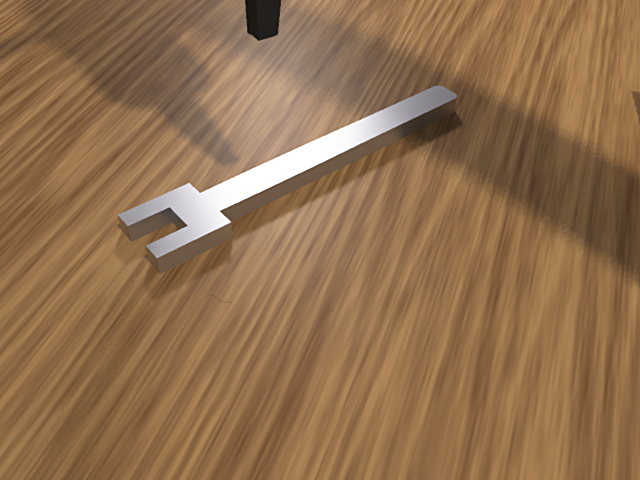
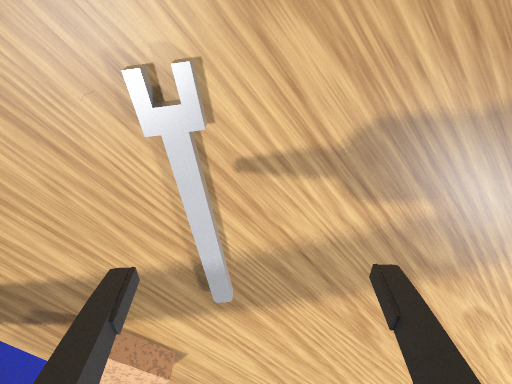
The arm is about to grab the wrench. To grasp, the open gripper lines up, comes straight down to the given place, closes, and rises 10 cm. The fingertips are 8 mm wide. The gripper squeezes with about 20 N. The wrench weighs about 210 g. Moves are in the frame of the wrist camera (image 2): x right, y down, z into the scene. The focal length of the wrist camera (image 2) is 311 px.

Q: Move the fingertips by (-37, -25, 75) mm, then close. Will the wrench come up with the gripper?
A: Yes

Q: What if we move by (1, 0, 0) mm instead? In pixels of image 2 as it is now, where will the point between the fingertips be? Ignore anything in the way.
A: (257, 271)

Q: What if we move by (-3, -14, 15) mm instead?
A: (248, 230)

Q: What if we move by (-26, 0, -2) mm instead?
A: (186, 273)

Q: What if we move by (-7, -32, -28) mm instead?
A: (230, 186)
